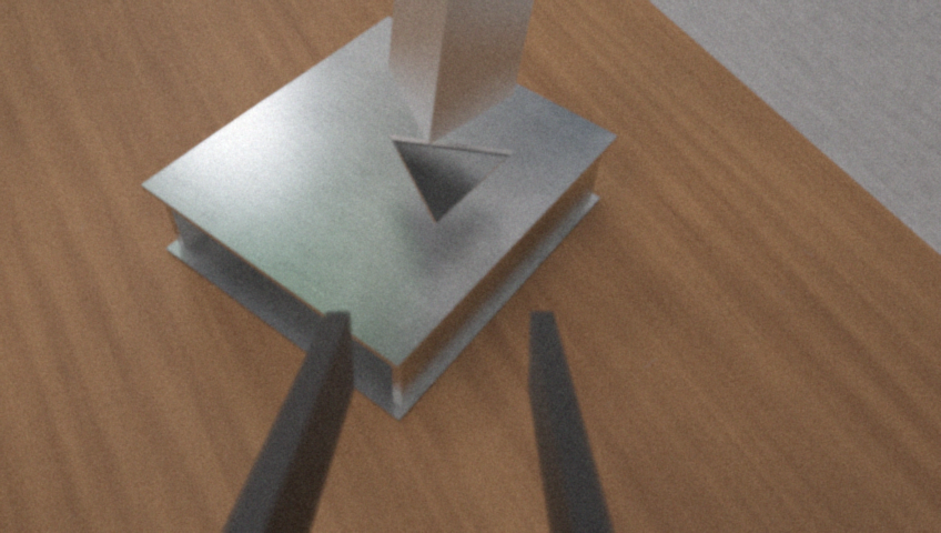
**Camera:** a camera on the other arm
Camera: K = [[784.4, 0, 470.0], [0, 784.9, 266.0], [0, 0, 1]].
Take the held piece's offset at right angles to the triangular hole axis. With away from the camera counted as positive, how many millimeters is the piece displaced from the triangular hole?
-2.3 mm
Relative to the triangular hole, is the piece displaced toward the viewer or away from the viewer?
Toward the viewer
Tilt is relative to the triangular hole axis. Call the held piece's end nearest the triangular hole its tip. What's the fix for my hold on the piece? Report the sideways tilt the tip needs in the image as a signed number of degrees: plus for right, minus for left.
5°
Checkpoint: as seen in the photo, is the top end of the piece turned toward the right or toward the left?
right
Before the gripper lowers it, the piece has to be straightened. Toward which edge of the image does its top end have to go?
Left
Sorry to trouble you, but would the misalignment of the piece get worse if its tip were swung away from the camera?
No
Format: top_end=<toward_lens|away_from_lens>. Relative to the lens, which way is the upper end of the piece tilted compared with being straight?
top_end=away_from_lens
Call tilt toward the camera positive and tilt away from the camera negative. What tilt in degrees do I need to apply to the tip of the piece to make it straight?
-6°
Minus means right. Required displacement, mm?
-1.6 mm
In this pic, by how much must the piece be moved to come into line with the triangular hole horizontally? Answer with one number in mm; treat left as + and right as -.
-1.6 mm
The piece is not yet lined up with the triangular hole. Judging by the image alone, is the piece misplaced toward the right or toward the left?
Toward the left
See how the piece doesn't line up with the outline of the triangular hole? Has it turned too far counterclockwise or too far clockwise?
clockwise
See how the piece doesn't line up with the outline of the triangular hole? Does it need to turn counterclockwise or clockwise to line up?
counterclockwise
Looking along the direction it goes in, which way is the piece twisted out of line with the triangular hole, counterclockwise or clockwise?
It's twisted 4° clockwise out of line.
